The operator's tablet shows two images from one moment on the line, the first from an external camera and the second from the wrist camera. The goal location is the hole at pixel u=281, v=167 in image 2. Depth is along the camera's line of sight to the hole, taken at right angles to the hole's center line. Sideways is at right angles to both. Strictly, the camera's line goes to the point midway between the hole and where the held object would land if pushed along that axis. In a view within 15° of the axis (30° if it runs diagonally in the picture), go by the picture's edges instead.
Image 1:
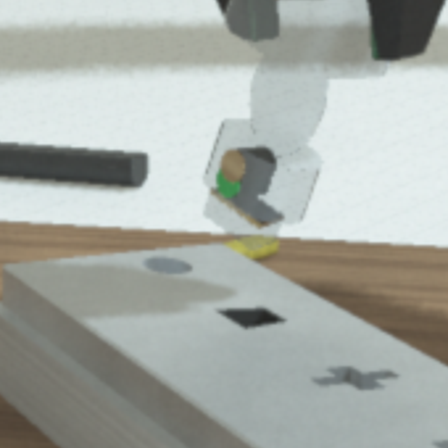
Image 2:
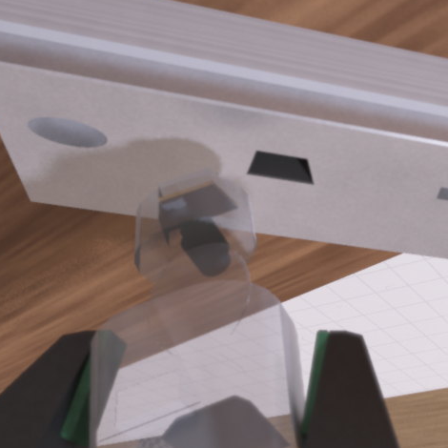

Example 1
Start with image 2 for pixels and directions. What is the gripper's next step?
Tilt the held part's tail end 14.3° left and 15.6° farther from the camera, pivoting on its tip. Turn it 22.2° clockwise, as seen from its tail end. Move the held part 14 mm right and 1 mm farther from the camera. Then slide it straight in.
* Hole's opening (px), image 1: (252,316)
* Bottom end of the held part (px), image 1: (241,231)
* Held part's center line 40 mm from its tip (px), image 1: (315,14)
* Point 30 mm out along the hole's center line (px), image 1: (250,134)
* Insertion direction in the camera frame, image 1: [0.03, 0.99, 0.16]
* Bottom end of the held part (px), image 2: (194,187)
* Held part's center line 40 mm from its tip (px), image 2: (203,375)
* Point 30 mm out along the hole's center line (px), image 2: (249,299)
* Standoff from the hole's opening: 11 mm
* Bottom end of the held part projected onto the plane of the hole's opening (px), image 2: (209,143)
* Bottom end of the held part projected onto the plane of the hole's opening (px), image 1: (242,295)
